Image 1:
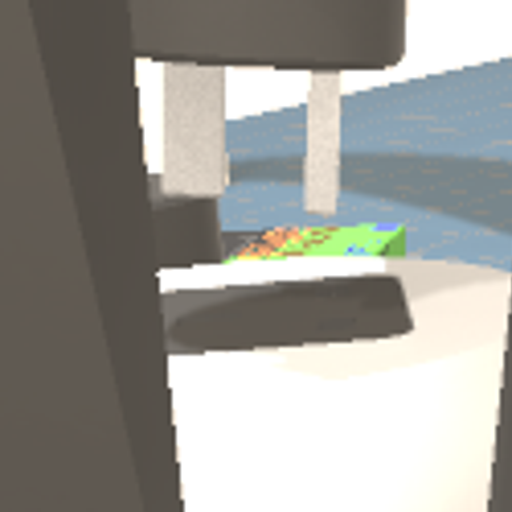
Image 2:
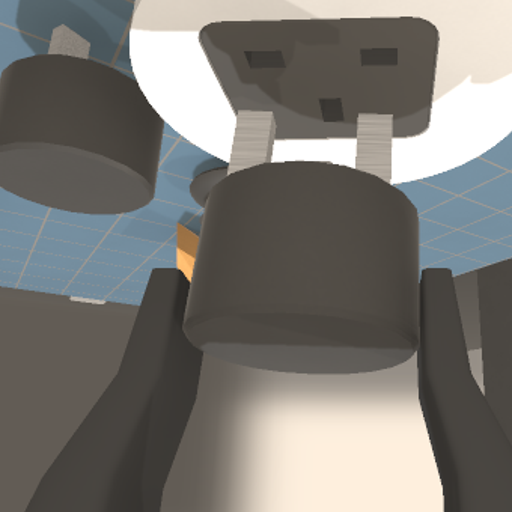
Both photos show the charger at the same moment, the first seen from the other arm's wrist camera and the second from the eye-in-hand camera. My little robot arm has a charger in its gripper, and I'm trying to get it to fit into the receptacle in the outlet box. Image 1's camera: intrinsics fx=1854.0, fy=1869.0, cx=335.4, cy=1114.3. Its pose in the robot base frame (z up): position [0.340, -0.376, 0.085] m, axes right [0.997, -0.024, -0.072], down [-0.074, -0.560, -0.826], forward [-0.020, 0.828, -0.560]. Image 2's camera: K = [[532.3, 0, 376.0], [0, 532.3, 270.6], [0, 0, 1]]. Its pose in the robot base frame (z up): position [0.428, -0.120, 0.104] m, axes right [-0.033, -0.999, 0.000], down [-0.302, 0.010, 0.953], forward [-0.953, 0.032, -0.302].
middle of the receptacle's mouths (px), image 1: (264, 312)
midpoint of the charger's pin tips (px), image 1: (250, 198)
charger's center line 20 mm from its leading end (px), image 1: (253, 22)
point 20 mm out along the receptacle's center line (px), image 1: (249, 147)
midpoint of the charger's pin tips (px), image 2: (321, 149)
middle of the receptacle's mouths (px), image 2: (327, 89)
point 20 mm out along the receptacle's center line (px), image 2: (325, 174)
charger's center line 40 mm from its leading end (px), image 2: (304, 339)
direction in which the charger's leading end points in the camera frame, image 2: [0.03, -0.91, 0.41]
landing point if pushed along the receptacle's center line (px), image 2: (323, 91)
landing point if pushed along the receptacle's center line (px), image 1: (260, 311)
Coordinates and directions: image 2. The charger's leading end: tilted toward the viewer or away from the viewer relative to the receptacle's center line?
away
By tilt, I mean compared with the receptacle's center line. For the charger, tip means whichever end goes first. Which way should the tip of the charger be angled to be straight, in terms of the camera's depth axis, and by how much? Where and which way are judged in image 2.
Toward the camera, 6°
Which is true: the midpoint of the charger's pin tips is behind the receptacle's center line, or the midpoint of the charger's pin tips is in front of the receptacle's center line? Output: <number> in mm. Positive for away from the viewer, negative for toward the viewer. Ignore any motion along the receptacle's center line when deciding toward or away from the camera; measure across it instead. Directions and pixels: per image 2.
+0.7
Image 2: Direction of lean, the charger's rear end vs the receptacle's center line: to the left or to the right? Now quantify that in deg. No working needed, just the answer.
left, 3°
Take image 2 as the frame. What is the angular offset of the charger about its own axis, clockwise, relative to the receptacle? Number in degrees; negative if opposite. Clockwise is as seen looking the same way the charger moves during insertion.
+2
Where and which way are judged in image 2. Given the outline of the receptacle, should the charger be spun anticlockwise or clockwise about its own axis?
anticlockwise
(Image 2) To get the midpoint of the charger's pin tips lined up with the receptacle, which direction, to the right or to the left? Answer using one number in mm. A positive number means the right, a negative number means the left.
+0.9
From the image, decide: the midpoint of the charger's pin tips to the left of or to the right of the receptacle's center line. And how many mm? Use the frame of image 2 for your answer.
left, 0.9 mm
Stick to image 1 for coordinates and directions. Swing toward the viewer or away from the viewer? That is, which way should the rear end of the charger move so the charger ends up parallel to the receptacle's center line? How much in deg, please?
toward, 1°
